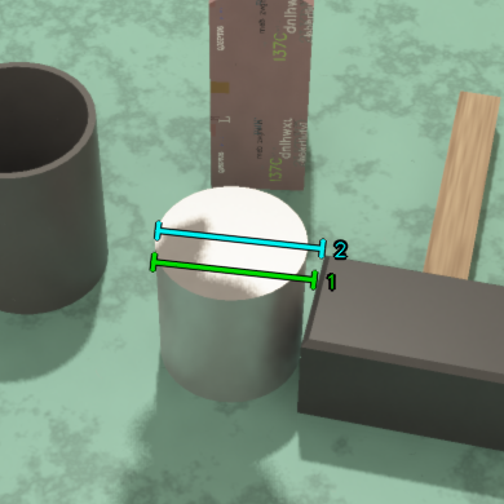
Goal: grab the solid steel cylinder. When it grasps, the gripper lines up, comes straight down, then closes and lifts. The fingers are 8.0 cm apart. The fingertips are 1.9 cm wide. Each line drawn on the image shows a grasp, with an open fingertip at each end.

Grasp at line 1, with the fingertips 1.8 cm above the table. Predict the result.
It slips out as the fingers close.
